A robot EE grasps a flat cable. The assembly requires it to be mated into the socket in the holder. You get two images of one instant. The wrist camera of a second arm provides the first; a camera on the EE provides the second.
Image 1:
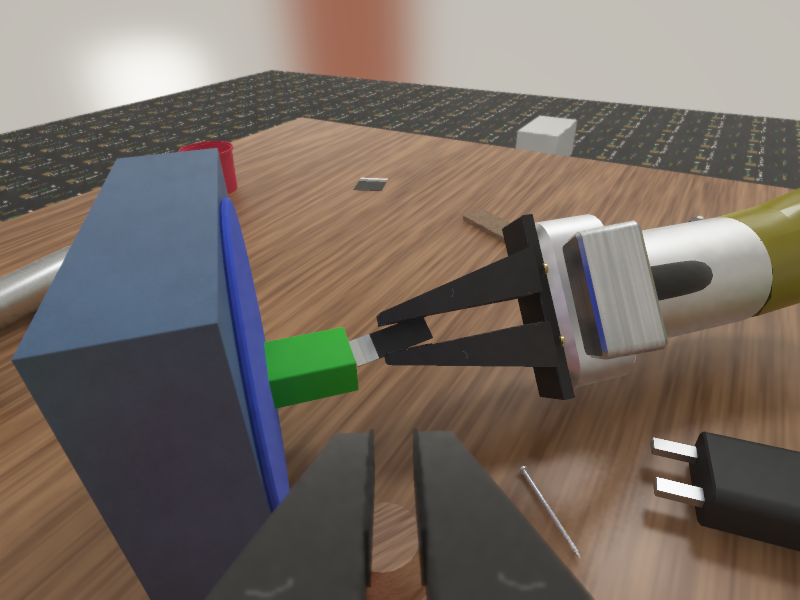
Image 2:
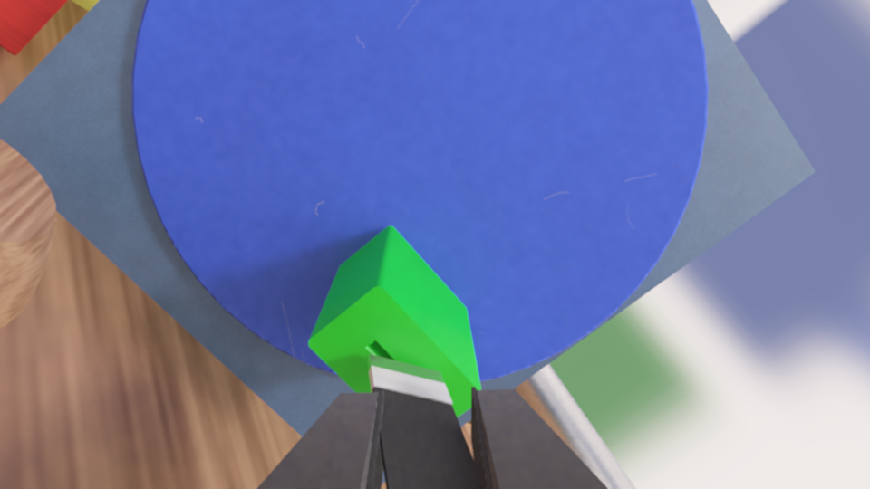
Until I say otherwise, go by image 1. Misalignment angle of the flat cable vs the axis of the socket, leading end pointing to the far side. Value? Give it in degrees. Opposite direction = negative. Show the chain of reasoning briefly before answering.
Leading end at x=352, y=354
30 mm back along its center line: x=415, y=330
If it were straight, that would be at x=417, y=340
The difference has a component of 0.6 px to the near side
At about 0.54 px/mm, that's 0.6 / 0.54 = 1.1 mm
Its tail end leans asin(1.1 / 30) = 2° that way, so its leading end points to the far side
Final answer: 2
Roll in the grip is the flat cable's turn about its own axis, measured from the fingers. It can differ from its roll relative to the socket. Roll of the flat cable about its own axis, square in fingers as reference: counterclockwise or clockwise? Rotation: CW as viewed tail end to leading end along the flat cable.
Clockwise
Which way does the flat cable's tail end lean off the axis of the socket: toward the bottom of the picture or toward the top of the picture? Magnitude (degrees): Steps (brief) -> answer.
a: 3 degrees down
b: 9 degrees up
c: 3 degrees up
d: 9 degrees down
Leading end at x=352, y=354
30 mm back along its center line: x=415, y=330
If it were straight, that would be at x=417, y=340
The difference has a component of 10.4 px toward the top of the picture
At about 2.22 px/mm, that's 10.4 / 2.22 = 4.7 mm
Its tail end leans asin(4.7 / 30) = 9° that way, so its leading end points toward the bottom of the picture
Final answer: b
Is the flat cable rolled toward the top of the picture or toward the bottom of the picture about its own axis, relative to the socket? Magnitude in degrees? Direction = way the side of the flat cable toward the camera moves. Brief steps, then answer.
Across its leading end, its midline runs from x=348, y=342 to x=357, y=366
Matched to the socket, that would run from x=349, y=346 to x=356, y=362
So it's rolled about 30° toward the bottom of the picture
Final answer: Down, 30 degrees
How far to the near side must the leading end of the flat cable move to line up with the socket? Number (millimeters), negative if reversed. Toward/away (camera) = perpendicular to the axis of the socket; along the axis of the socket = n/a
-1.4
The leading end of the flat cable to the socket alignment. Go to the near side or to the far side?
Far side
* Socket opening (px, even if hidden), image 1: x=350, y=357
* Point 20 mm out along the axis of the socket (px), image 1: x=394, y=348
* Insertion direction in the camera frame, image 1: [-0.96, 0.18, -0.23]
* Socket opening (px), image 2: x=397, y=370
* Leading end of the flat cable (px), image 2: x=404, y=366
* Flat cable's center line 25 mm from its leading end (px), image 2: x=430, y=461
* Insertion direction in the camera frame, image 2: [-0.02, -0.30, 0.95]
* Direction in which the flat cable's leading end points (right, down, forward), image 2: [-0.18, -0.26, 0.95]
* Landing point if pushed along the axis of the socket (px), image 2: x=404, y=363
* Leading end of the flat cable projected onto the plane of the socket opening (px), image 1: x=350, y=354
